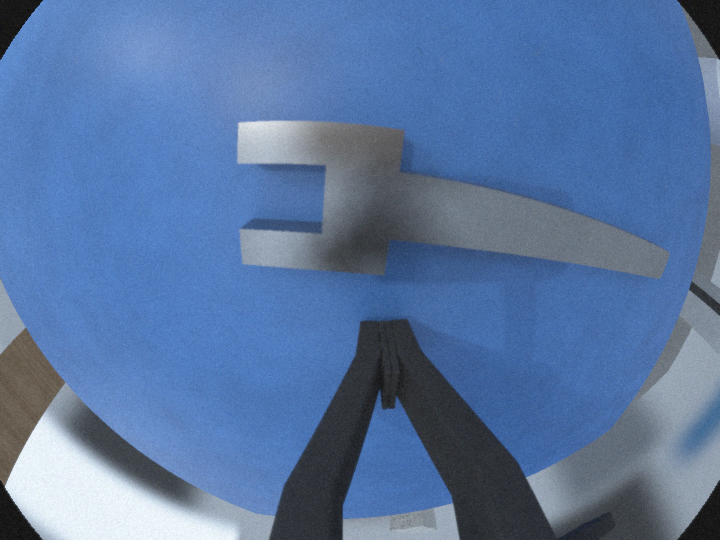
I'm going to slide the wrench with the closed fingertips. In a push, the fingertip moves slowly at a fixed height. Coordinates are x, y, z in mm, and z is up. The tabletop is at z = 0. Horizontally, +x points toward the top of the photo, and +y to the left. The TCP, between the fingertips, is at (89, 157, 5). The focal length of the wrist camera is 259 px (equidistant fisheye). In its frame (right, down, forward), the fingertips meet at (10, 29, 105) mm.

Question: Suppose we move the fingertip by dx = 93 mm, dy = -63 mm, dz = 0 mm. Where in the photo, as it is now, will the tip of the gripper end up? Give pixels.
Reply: (560, 121)

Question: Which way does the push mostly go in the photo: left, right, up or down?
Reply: up

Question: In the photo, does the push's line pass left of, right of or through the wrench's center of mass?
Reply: Left of it

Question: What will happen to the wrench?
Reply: It slides, and turns clockwise by about 30° (seen from above).

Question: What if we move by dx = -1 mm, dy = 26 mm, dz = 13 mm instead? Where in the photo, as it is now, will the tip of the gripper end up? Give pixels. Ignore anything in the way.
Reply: (319, 365)

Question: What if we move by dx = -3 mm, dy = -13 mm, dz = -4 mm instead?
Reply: (411, 337)

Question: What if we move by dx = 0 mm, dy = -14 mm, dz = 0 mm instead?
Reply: (415, 339)
